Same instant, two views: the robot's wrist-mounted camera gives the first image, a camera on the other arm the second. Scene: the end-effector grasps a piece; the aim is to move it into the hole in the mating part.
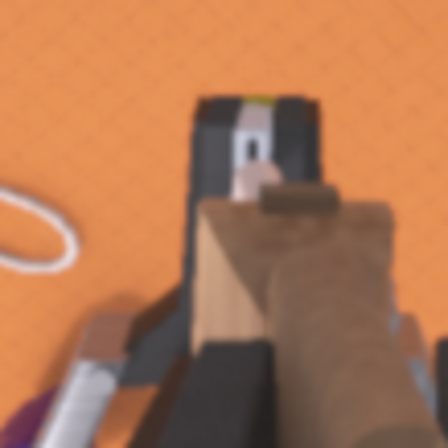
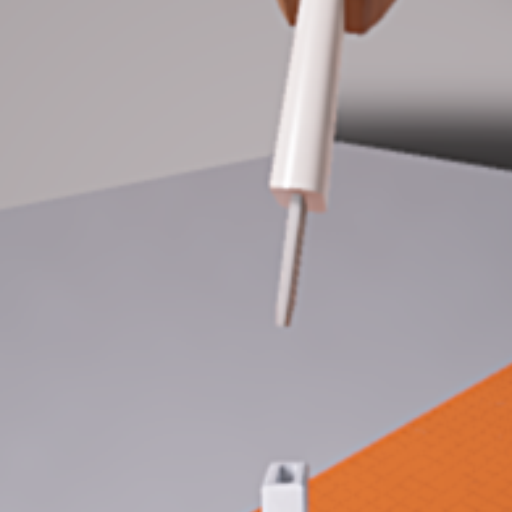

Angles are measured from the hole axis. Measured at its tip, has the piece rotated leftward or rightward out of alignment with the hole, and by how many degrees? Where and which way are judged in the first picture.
Leftward, 8°
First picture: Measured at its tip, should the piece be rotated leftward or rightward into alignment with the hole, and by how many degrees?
Rightward, 8°
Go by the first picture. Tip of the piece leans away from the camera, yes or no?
Yes
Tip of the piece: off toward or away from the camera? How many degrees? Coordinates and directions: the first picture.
Away, 4°
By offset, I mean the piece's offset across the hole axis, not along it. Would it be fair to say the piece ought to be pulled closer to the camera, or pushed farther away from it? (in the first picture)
pushed
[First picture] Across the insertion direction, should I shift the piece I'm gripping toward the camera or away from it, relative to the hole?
I should shift it away from the camera.
